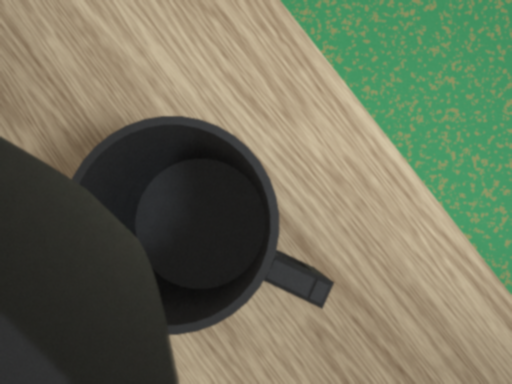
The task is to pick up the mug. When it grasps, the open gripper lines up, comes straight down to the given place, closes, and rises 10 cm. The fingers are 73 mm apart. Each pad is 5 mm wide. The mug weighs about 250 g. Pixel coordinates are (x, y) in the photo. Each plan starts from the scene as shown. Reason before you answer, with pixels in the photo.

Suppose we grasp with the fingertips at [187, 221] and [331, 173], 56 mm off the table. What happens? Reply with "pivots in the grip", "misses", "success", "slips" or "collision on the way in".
Way in: clear.
The fingers overlap it by 40 mm from their tips.
Width at the pads: 3 mm
Once gripped, the pads press on it about 5° from head-on.
Weight: about 250 g
Center of mass: [201, 228], 36 mm horizontally from the middle of where it's gripped
The pads can hold that.
Answer: success

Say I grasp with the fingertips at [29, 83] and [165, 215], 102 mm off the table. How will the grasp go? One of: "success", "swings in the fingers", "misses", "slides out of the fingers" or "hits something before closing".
Way in: clear.
Between the pads: nothing. They close 5 mm short of it.
Answer: misses

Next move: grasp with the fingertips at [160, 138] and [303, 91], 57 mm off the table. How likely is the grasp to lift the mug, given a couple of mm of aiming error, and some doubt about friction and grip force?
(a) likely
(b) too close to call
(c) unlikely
Way in: a finger hits the mug at [139, 125].
Answer: c

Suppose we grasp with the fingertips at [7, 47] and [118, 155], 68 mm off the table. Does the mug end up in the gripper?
Way in: a finger hits the mug at [96, 145].
Answer: No.

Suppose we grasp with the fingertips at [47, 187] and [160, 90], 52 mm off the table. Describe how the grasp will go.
Way in: clear.
Between the pads: nothing. They close 14 mm to the side of it.
Answer: The fingers miss it, and close on air.
